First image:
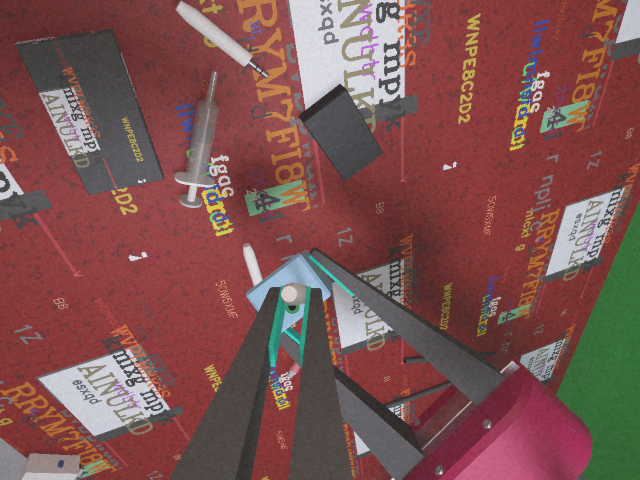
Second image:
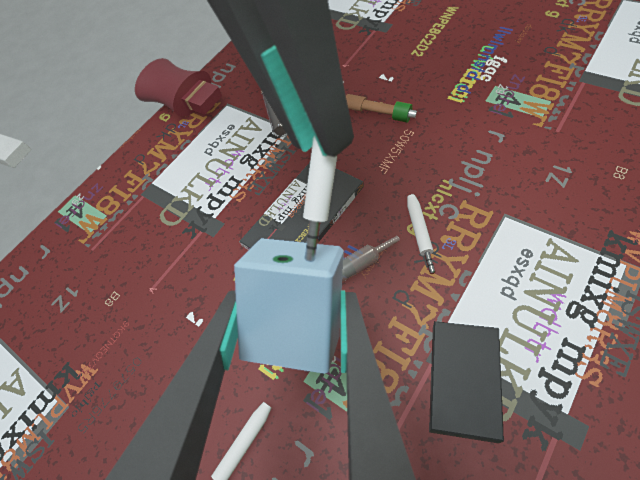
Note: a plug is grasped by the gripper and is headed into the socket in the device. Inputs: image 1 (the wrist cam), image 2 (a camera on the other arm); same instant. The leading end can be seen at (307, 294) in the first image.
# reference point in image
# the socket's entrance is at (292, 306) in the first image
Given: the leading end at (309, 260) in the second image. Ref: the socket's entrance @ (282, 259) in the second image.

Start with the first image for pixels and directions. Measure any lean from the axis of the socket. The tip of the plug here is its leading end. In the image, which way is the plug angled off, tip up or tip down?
Tip down

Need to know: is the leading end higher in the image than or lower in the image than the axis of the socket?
higher

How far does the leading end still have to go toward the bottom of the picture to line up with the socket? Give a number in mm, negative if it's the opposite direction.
5.6

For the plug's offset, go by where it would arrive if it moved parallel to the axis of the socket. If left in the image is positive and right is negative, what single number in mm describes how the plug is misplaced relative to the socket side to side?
-6.9 mm

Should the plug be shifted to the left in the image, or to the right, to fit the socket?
It should be shifted to the left.
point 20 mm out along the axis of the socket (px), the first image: (286, 315)
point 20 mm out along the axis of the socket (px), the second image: (282, 199)
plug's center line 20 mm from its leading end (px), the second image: (318, 199)
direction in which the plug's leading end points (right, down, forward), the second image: [-0.14, 0.96, 0.23]
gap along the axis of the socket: 0.4 mm
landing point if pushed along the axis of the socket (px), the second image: (309, 261)
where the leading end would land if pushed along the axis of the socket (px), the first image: (307, 294)

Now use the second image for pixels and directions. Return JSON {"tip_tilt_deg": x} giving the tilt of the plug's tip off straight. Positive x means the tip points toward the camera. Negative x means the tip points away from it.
{"tip_tilt_deg": 6.6}
